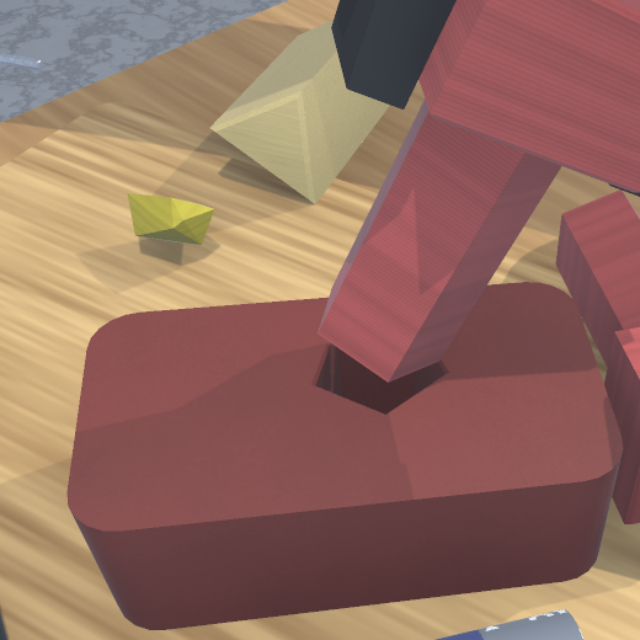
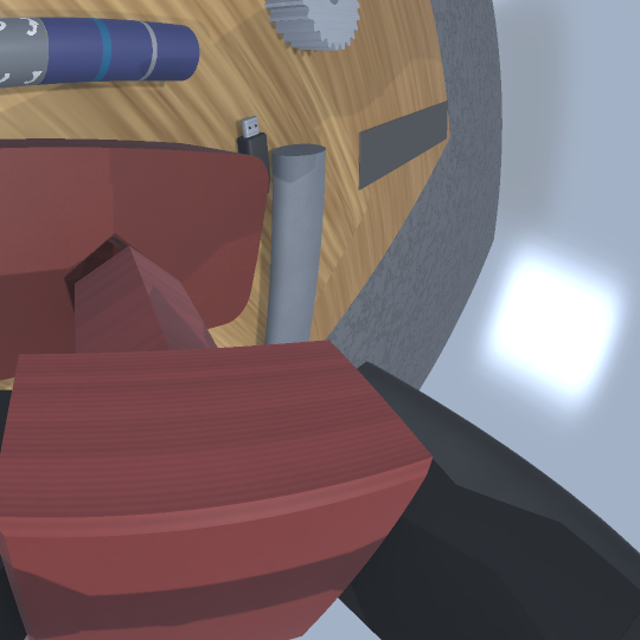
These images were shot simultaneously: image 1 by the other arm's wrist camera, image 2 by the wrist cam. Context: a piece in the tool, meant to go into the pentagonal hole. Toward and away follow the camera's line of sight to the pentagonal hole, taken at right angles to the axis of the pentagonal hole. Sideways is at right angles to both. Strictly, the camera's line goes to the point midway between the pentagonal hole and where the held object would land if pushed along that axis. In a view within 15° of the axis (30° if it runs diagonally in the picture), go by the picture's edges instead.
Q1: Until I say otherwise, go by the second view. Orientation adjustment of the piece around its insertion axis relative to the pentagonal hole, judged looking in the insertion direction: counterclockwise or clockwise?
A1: clockwise

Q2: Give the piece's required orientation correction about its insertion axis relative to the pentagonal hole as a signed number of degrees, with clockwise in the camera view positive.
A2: 3°

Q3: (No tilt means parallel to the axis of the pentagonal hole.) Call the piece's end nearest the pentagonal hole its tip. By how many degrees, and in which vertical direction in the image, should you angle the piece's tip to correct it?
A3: 16° down

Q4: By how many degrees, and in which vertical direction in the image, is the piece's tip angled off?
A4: 16° up

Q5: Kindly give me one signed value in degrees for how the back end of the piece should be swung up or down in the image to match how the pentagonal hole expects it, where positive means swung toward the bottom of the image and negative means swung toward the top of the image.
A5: -16°

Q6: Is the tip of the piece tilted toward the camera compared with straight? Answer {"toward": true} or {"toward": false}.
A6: {"toward": false}

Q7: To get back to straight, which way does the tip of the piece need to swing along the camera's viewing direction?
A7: Toward the camera
